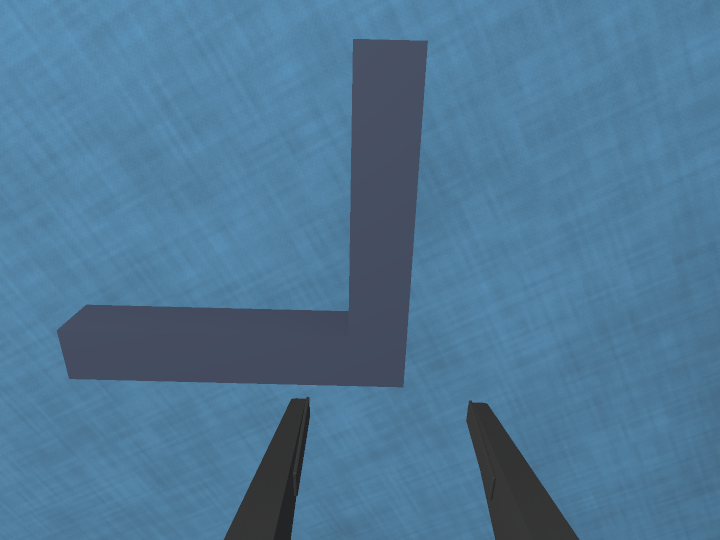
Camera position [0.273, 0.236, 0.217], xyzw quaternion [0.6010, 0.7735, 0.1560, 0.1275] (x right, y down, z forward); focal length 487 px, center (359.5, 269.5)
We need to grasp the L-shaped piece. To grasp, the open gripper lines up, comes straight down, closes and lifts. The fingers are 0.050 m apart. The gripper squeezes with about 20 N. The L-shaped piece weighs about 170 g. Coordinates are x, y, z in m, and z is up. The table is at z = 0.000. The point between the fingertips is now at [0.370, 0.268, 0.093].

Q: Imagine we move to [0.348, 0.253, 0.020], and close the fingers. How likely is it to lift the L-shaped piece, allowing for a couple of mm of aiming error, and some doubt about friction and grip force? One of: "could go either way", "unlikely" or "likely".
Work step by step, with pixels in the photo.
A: Open fingertips: [302, 251] and [417, 254]
Their height above the table: 0.020 m
Way in: clear.
The fingers overlap it by 0.005 m from their tips.
Width at the pads: 0.026 m
Once gripped, the pads press on it head-on.
Weight: about 170 g
Center of mass: [297, 286], 0.042 m horizontally from the middle of where it's gripped
The pads can hold that.
Answer: likely

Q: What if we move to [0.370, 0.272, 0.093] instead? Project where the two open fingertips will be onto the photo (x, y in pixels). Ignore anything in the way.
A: [320, 409] and [477, 412]

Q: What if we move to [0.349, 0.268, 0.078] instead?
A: [327, 328] and [479, 332]

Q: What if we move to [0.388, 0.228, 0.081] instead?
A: [189, 402] and [334, 405]

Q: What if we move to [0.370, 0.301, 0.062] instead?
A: [401, 372] and [532, 376]
